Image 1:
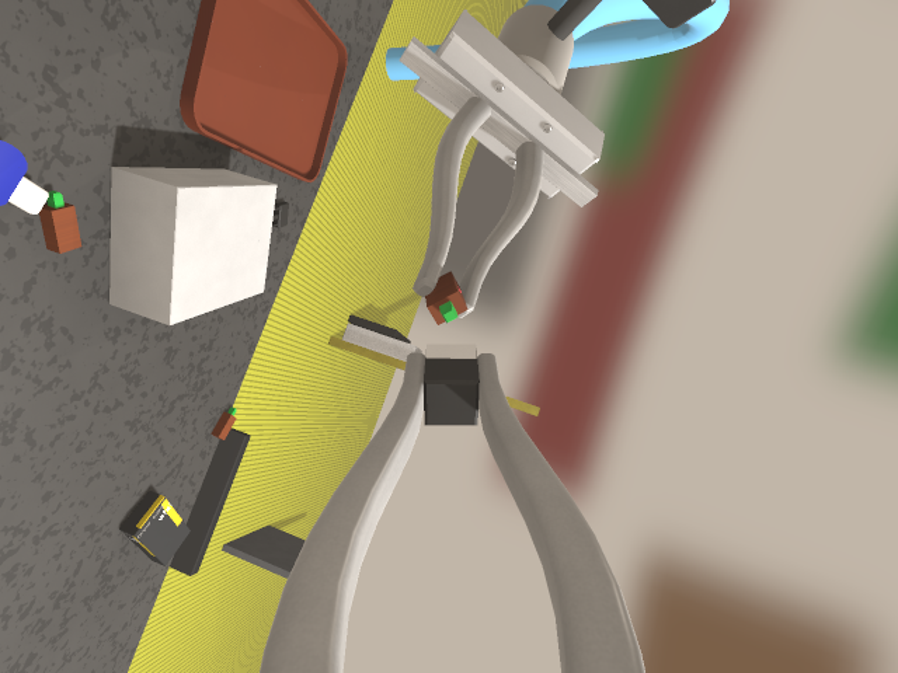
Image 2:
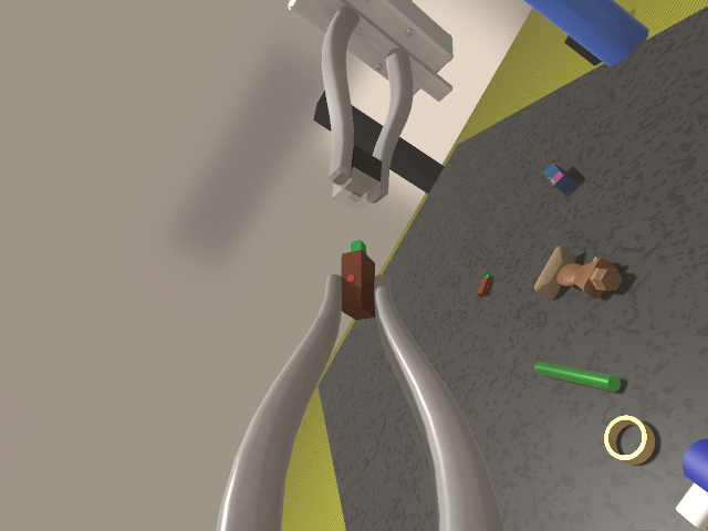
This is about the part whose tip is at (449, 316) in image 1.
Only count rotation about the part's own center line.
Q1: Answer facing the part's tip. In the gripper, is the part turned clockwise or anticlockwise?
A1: clockwise
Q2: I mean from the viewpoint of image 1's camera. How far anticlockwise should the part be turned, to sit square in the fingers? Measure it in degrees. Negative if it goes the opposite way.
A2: 26.1
